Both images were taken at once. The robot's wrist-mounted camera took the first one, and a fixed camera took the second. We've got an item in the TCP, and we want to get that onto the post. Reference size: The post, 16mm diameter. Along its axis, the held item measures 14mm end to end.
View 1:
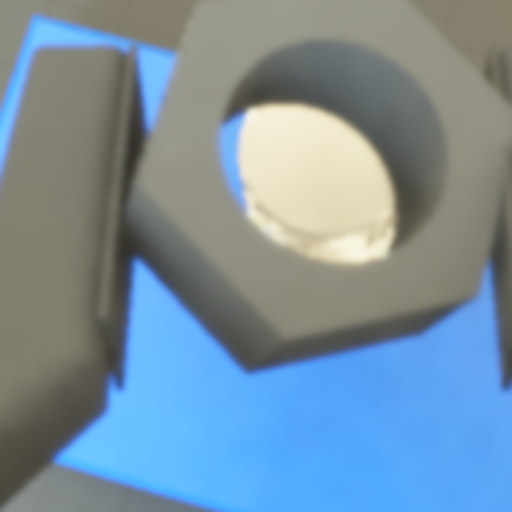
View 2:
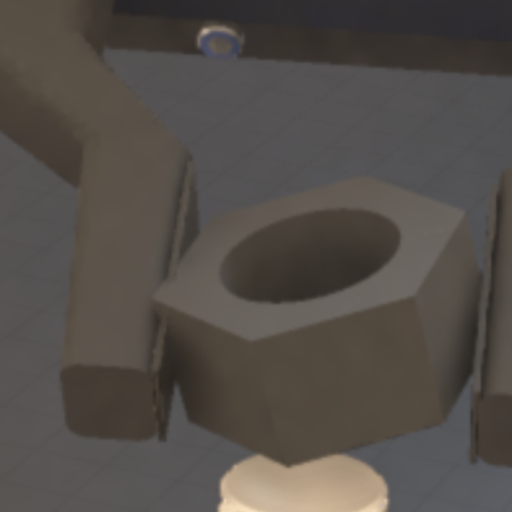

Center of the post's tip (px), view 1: [326, 151]
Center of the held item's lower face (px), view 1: [293, 203]
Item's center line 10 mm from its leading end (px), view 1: [324, 163]
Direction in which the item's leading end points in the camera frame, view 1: [-0.28, 0.37, 0.89]
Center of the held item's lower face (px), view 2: [342, 380]
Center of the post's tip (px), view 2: [304, 483]
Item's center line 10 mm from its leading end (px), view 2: [318, 288]
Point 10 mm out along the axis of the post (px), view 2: [307, 385]
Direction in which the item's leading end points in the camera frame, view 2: [0.18, 0.83, 0.53]
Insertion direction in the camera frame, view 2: [-0.06, 0.90, 0.43]
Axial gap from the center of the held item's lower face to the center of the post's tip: 8 mm
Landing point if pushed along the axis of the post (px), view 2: [339, 457]
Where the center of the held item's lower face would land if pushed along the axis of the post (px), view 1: [294, 221]
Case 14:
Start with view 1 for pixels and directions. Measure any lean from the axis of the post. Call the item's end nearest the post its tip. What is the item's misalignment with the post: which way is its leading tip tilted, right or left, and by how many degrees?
Left, 14 degrees
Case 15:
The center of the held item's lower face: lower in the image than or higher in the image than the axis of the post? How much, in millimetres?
Lower, 6 mm
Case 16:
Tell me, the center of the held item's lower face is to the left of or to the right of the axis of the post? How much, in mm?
Left, 3 mm
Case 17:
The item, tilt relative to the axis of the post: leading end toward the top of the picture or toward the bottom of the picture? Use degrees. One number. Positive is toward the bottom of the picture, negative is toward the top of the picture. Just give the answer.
7
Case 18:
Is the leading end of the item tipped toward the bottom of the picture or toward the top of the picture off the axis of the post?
Down
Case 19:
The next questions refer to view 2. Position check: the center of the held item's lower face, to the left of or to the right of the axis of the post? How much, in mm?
Right, 3 mm
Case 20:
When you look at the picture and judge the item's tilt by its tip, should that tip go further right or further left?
The tip should go further left.
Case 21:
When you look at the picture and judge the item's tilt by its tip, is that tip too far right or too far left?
The tip is too far right.
